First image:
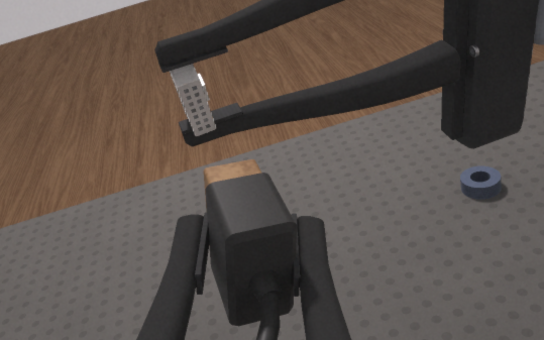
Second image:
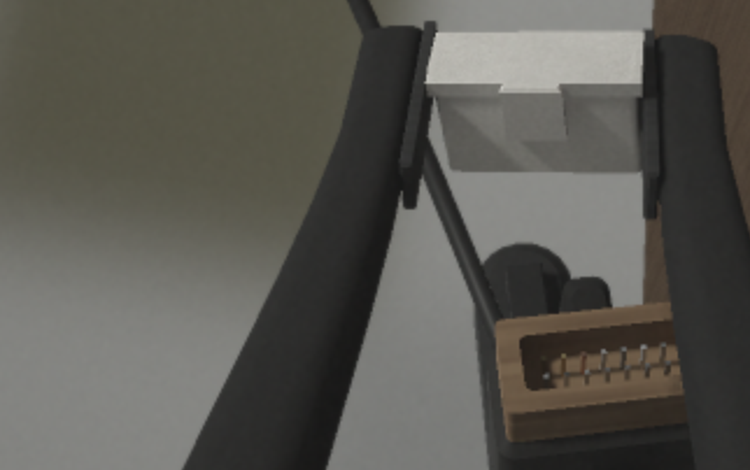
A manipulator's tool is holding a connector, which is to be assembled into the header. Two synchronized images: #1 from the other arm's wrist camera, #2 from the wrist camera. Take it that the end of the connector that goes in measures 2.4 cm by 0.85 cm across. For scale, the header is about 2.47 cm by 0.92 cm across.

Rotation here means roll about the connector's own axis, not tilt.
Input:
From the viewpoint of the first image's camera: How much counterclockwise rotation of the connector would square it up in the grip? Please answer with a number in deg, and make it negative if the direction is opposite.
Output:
-3
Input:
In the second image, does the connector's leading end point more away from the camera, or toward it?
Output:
away
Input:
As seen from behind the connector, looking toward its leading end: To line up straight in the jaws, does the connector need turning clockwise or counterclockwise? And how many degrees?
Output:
3 degrees counterclockwise
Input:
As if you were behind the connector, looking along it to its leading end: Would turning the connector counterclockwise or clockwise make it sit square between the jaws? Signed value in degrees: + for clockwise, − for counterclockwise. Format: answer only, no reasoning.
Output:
-3
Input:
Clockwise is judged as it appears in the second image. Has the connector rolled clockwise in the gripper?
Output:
yes
